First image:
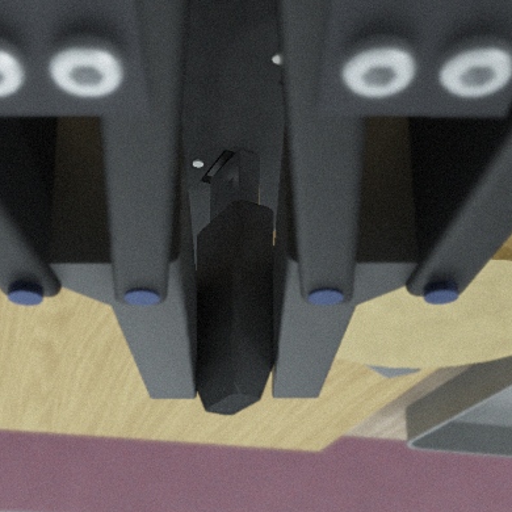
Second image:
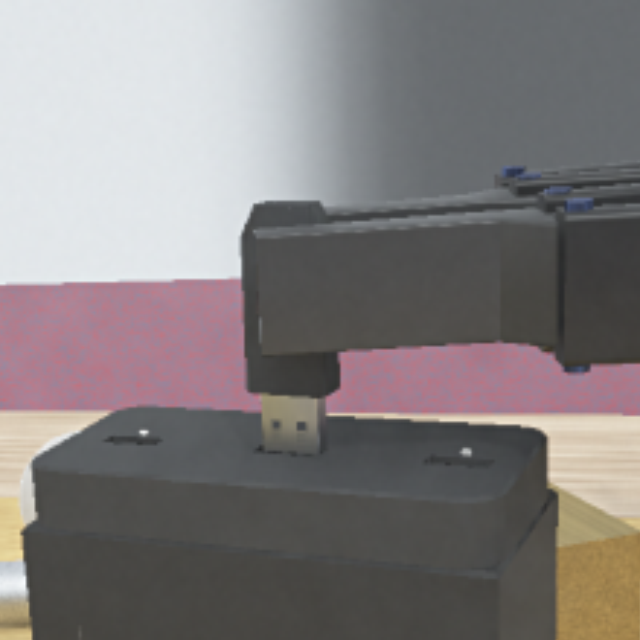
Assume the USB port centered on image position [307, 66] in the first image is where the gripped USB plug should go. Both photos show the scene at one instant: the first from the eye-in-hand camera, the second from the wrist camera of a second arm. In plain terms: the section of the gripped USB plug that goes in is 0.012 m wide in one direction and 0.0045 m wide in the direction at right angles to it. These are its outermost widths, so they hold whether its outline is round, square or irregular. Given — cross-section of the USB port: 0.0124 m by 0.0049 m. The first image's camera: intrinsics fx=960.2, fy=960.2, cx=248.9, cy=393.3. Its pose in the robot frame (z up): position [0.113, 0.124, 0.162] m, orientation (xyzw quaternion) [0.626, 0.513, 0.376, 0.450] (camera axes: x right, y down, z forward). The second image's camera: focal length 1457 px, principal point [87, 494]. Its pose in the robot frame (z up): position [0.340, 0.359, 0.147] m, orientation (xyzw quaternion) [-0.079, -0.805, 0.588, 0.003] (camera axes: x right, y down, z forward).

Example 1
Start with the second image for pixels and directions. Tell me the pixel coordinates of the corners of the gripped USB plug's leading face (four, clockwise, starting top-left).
[262, 451], [272, 445], [328, 450], [318, 456]
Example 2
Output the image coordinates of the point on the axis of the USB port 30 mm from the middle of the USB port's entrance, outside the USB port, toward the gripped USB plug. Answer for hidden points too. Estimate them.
[457, 302]
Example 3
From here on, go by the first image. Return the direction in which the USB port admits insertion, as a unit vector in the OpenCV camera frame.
[-0.01, -0.95, 0.31]
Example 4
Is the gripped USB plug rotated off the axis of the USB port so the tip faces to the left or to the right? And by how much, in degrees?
1° right
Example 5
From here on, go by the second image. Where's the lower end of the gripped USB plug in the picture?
[295, 450]
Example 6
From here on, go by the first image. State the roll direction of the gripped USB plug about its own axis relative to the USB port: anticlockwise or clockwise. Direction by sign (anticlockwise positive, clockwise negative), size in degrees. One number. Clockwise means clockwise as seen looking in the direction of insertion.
-4
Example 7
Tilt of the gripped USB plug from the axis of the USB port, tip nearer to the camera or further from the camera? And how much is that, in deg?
1° further
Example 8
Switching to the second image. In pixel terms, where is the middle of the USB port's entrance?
[458, 461]
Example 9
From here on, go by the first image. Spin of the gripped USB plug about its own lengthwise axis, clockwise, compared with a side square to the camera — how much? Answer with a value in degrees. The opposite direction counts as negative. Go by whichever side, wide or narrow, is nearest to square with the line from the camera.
28
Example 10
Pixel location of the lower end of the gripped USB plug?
[234, 166]
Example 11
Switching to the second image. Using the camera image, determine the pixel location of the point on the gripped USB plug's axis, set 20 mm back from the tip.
[291, 350]
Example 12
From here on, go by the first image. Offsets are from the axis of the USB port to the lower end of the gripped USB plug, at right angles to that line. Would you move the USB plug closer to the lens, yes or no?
Yes
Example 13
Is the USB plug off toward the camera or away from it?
away
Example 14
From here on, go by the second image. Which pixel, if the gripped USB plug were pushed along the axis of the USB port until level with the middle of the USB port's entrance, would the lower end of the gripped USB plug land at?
[295, 453]
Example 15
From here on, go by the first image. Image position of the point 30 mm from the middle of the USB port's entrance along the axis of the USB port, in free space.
[313, 231]
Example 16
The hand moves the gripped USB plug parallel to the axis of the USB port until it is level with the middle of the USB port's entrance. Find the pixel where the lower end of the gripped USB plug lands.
[234, 164]
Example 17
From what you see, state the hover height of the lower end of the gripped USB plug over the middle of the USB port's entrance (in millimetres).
1
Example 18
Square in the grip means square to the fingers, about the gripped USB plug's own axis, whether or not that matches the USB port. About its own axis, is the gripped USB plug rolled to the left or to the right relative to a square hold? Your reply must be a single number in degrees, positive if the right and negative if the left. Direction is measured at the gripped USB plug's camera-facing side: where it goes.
28
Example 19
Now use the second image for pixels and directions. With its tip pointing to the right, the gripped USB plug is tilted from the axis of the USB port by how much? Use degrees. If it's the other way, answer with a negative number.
-1
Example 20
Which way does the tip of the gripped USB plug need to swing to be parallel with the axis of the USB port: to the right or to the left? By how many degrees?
1° right
